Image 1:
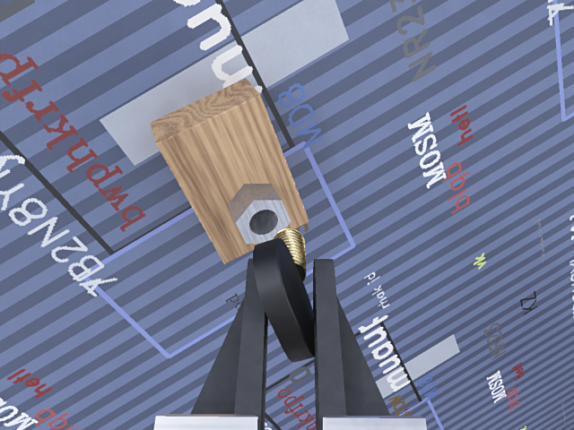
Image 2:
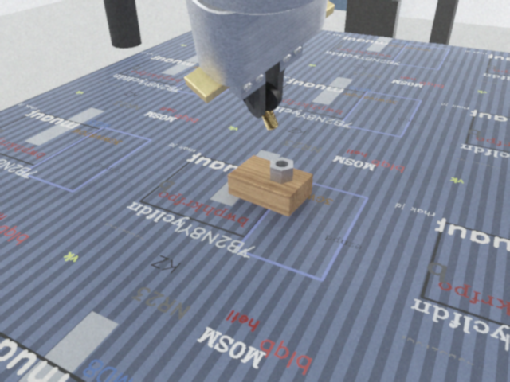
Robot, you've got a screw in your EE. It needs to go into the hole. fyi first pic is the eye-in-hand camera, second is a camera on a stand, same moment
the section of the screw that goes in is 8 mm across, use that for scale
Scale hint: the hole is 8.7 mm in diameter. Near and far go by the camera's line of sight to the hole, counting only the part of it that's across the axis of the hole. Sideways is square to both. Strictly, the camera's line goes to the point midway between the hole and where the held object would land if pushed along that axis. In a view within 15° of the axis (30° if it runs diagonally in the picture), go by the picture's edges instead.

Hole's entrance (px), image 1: (263,222)
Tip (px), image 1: (288,241)
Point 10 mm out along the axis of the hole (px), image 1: (274,241)
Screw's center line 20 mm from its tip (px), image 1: (288,290)
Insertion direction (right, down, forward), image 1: [-0.33, -0.51, 0.80]
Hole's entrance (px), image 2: (281,163)
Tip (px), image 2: (272,126)
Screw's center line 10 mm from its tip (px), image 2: (267,113)
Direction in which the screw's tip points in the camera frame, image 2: [0.33, 0.69, 0.64]
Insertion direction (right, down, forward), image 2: [0.01, 0.82, 0.57]
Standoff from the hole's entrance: 23.2 mm
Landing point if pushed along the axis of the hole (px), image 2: (272,158)
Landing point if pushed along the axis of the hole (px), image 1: (261,195)

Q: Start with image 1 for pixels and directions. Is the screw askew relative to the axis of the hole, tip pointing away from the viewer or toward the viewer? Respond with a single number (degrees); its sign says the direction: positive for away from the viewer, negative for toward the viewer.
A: 13

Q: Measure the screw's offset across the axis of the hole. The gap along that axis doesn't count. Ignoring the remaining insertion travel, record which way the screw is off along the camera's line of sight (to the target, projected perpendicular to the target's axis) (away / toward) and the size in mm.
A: Toward, 8.7 mm

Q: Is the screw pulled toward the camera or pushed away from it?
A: pulled

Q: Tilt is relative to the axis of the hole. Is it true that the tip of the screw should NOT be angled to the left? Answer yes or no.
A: no

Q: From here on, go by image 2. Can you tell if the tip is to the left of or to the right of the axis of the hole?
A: Left

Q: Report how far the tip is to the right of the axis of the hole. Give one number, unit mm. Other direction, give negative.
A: -6.4

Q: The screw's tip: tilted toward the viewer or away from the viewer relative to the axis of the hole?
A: Away
